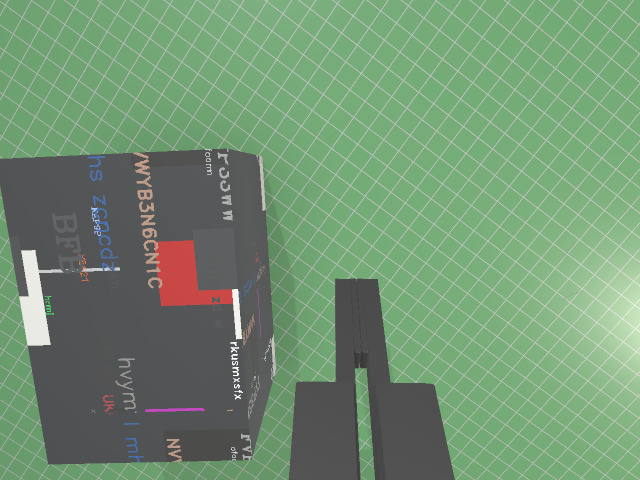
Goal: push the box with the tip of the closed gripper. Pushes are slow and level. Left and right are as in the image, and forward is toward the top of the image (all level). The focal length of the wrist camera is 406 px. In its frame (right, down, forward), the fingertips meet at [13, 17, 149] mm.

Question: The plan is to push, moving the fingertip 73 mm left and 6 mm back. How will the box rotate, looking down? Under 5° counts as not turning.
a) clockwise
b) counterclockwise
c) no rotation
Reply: c

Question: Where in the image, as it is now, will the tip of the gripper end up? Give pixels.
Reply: [161, 300]

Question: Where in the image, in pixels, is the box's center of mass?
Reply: [169, 289]

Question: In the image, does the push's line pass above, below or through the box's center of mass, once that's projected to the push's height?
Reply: Through it
